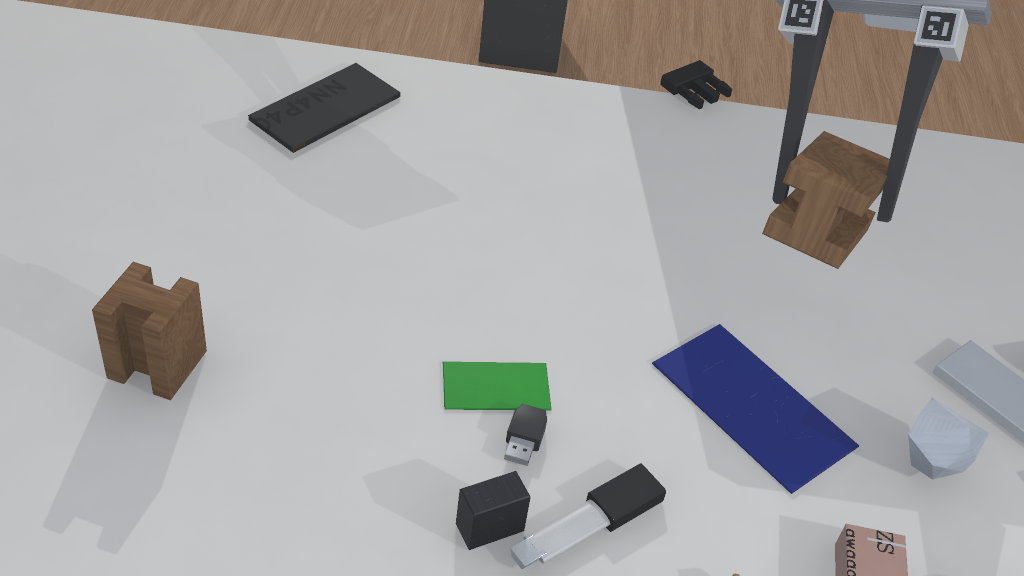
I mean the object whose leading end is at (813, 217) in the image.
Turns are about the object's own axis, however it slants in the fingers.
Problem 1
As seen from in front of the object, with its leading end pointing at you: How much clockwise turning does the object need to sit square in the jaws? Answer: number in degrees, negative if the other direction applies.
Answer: -16
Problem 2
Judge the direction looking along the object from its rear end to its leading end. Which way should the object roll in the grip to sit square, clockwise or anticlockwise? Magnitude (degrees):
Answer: clockwise, 16°
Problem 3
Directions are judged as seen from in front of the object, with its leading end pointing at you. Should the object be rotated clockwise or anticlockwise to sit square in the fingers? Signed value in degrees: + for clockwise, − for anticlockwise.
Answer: -16
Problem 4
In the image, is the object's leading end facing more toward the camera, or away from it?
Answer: toward
